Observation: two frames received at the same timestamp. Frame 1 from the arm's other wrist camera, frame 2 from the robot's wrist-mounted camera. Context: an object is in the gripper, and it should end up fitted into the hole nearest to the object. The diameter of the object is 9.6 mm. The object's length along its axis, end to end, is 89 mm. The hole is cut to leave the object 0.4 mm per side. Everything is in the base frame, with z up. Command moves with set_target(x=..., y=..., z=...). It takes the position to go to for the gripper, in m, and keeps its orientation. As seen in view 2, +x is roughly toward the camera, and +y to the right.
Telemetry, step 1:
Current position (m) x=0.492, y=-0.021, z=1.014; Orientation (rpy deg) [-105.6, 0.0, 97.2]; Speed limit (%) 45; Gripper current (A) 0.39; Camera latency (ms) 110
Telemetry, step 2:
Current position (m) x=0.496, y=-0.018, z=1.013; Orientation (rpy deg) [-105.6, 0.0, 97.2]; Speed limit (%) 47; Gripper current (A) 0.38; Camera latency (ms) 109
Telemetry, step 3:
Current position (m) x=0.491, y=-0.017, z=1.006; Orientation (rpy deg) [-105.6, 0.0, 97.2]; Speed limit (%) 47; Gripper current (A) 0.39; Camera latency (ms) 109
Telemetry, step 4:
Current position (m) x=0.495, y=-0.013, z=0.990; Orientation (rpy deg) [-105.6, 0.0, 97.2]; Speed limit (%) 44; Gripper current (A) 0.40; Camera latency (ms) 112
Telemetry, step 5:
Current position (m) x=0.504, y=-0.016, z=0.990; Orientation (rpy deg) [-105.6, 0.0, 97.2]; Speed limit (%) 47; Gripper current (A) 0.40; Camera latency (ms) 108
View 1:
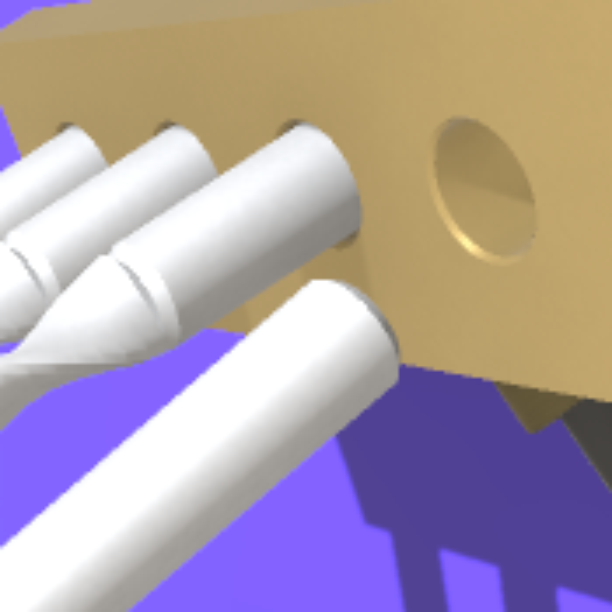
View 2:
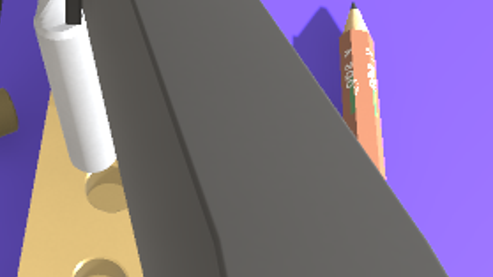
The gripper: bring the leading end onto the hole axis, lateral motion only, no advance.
set_target(x=0.504, y=-0.012, z=0.990)

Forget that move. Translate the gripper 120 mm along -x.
set_target(x=0.384, y=-0.016, z=0.990)

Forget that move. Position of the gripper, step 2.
x=0.496, y=-0.018, z=1.013
